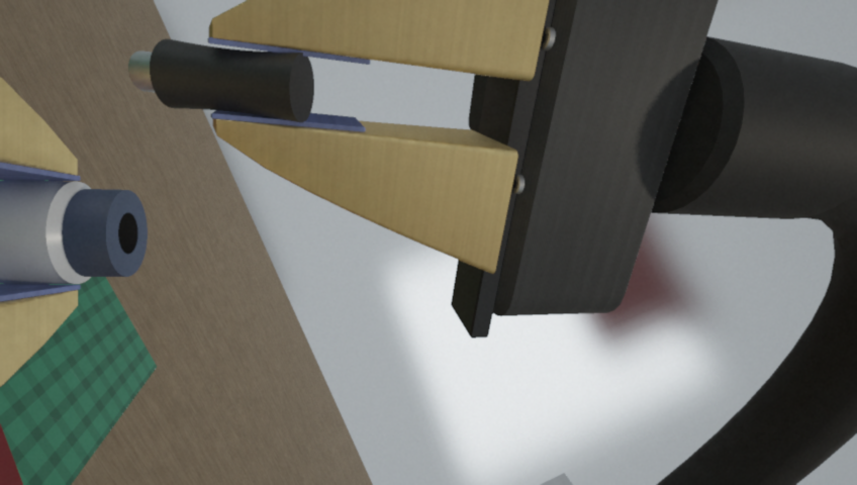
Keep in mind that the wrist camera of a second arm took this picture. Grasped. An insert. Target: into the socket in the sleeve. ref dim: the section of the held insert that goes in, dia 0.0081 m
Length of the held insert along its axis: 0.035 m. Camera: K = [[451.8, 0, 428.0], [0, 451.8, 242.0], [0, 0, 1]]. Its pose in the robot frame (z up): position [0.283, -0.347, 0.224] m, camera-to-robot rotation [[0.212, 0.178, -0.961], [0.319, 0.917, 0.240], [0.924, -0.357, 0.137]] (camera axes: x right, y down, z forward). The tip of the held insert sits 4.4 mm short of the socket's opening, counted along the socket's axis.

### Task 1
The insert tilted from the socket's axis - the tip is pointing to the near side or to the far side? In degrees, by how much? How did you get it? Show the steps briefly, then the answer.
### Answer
If it were straight, the insert would be seen about 69° from end-on
It's seen about 53° from end-on
Its back end leans 69 - 53 = 16° to the near side, so its tip points to the far side
Answer: far side, 16°
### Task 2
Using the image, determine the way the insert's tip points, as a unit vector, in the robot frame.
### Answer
[-0.30, -0.42, -0.86]
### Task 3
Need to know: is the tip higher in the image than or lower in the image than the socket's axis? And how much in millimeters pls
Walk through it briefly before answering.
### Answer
Tip at (141, 71), socket at (128, 233)
Gap along the axis ≈ 4.4 mm
Pushed straight in, it lands at (118, 69)
Its miss has a component of 164.0 px toward the top of the picture
Scale that way ≈ 4.73 px/mm
Offset = 164.0 / 4.73 = 34.7 mm
Answer: higher, 34.7 mm
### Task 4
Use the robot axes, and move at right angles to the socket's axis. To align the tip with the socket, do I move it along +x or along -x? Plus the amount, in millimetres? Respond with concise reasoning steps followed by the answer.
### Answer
Move toward the bottom of the picture ≈ 34.6 mm, along [0.01, 0.93, -0.36]
Move to the far side ≈ -1.1 mm, along [-1.00, 0.02, 0.03]
x: 34.6 × 0.01 + -1.1 × -1.0 = 1.4 mm
Answer: +x, 1.4 mm
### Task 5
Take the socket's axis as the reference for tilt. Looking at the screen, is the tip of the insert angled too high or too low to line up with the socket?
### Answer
Too high
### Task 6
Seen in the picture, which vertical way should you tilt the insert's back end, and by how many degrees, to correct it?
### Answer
Up, 4°
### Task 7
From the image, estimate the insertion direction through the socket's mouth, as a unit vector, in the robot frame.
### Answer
[-0.04, -0.36, -0.93]
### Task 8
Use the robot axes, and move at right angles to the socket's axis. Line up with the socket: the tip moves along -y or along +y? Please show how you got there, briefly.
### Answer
Move toward the bottom of the picture ≈ 34.6 mm, along [0.01, 0.93, -0.36]
Move to the far side ≈ -1.1 mm, along [-1.00, 0.02, 0.03]
y: 34.6 × 0.93 + -1.1 × 0.02 = 32.2 mm
Answer: +y
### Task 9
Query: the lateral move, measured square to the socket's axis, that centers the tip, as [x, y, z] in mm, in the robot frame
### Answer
[1.3, 32.3, -12.6]
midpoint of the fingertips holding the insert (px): (216, 76)
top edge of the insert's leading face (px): (141, 52)
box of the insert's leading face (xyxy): [128, 51, 154, 90]
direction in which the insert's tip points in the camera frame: [-0.99, -0.13, 0.07]
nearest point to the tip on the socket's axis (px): (150, 233)
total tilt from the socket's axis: 16°
